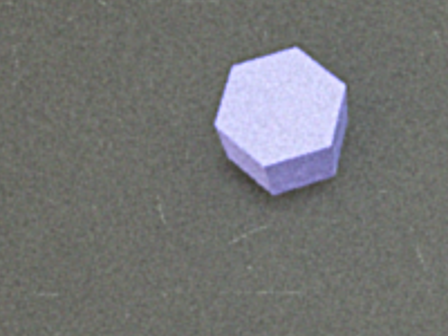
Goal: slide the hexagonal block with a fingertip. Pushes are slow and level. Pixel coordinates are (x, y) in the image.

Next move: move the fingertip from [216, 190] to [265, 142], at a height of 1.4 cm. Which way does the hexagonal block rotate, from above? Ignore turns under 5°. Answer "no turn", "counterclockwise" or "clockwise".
no turn
